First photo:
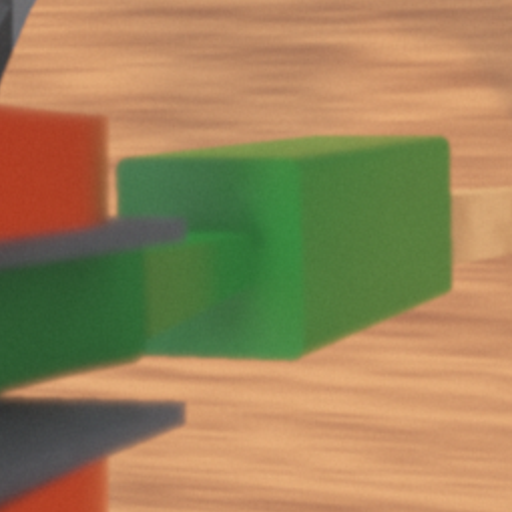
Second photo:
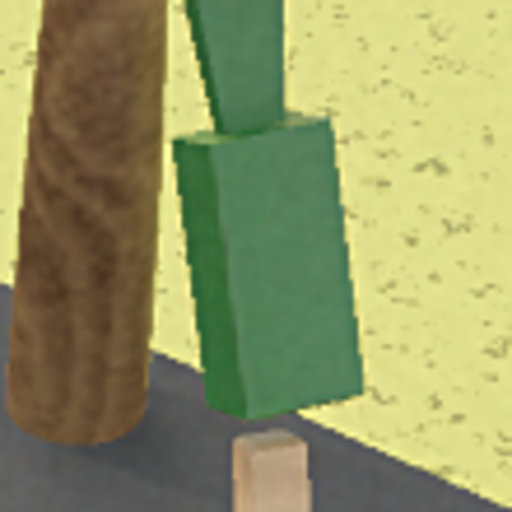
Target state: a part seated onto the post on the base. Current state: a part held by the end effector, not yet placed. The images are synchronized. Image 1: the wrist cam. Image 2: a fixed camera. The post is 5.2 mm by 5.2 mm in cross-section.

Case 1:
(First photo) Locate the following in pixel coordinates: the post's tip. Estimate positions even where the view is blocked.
(414, 230)
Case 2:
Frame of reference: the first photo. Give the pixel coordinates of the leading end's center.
(378, 214)
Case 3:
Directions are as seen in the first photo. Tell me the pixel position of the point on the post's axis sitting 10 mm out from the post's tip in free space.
(351, 238)
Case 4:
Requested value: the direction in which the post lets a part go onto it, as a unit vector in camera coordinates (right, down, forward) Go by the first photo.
[0.28, 0.00, 0.96]
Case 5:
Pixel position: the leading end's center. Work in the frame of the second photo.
(286, 401)
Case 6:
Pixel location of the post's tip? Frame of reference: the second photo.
(268, 436)
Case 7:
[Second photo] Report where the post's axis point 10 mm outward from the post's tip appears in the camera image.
(262, 327)
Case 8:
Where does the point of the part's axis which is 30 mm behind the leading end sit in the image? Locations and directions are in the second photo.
(242, 66)
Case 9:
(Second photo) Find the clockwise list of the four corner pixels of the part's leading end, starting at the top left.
(204, 407), (323, 380), (369, 395), (247, 423)
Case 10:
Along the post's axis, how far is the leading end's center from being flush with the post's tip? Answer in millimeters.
3.2 mm
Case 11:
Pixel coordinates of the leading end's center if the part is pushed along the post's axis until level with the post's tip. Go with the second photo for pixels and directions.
(287, 437)
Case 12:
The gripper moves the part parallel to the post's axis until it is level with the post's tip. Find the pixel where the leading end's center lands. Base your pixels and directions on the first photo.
(397, 212)
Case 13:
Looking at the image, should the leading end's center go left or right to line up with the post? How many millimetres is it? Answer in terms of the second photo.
Left, 1.7 mm
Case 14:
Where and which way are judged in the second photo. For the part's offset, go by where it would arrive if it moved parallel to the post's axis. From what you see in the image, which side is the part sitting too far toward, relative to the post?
The right
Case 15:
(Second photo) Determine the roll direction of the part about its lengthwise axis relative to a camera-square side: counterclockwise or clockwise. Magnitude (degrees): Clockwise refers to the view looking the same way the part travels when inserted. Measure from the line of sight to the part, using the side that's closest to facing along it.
Counterclockwise, 18.8°
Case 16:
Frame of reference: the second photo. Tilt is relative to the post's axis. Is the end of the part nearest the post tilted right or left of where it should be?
right
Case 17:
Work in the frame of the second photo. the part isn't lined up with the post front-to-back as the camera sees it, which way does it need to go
back, away from the camera
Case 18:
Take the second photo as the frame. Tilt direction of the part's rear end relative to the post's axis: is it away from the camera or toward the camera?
Away
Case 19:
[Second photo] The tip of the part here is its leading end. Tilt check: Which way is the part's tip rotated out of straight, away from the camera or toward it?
The tip is rotated 1.9° toward the camera.
